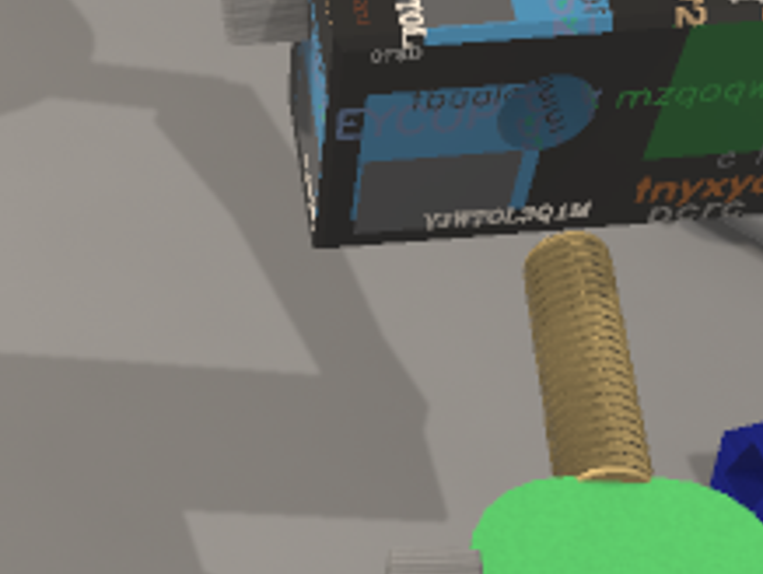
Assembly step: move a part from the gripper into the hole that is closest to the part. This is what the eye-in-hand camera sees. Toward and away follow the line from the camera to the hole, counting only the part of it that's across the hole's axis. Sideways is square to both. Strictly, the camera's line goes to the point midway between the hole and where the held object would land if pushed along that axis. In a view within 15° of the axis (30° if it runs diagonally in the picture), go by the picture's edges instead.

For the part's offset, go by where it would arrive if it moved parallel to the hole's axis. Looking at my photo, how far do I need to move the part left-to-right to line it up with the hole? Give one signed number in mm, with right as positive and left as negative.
+1.9 mm
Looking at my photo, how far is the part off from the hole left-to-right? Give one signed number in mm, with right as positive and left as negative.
-1.9 mm
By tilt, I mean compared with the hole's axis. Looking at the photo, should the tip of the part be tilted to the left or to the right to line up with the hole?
To the left.
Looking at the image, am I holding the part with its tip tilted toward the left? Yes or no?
No
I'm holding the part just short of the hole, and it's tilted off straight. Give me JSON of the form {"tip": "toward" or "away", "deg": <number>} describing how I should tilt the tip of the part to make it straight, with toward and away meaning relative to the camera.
{"tip": "toward", "deg": 9}
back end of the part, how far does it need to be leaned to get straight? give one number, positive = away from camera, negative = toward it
+9°
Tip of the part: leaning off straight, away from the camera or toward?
Away
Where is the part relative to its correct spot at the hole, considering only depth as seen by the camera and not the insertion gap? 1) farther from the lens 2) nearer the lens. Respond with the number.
1
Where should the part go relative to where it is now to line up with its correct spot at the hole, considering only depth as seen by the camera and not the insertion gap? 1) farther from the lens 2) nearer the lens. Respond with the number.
2
